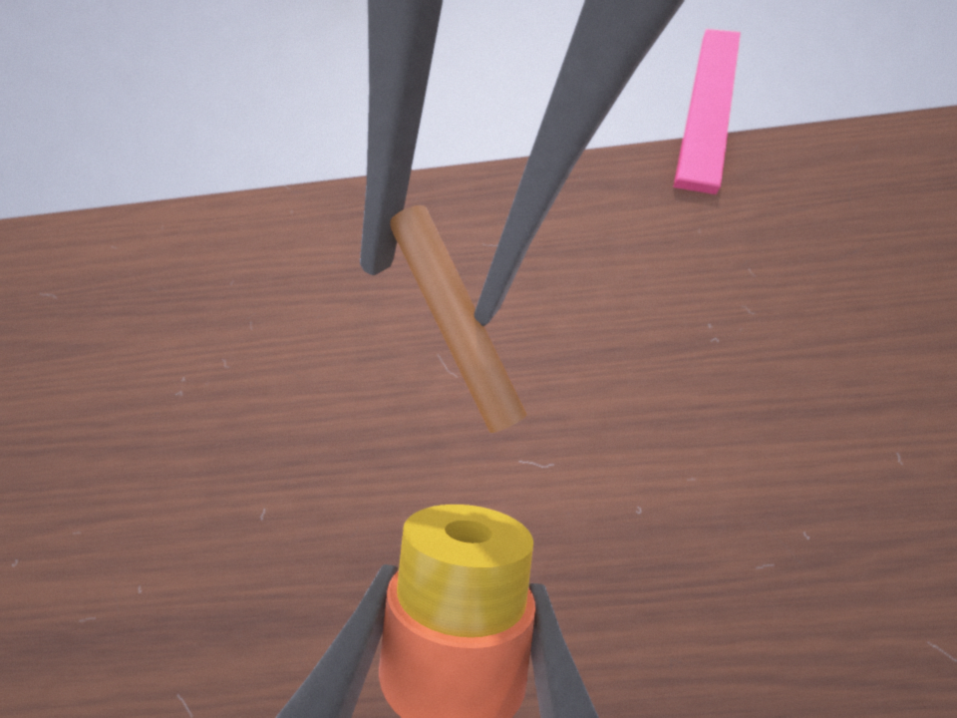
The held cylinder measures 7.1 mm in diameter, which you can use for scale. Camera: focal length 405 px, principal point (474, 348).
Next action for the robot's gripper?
Swing the held cylinder's rear end 32° to the right, pivoting on its leading end. Shift the held cylinder 4.7 mm to the left and 0.7 mm nearer to the camera. Then push it straight in.
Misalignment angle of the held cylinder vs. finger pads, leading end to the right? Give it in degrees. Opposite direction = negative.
51
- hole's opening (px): (468, 531)
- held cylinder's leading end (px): (508, 423)
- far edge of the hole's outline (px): (470, 520)
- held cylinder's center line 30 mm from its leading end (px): (431, 266)
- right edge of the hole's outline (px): (492, 534)
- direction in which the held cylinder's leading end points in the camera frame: [0.44, 0.90, -0.02]
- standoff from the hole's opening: 19.1 mm
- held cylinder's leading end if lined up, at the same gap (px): (480, 420)
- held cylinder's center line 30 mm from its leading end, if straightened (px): (527, 248)
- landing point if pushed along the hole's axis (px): (495, 533)
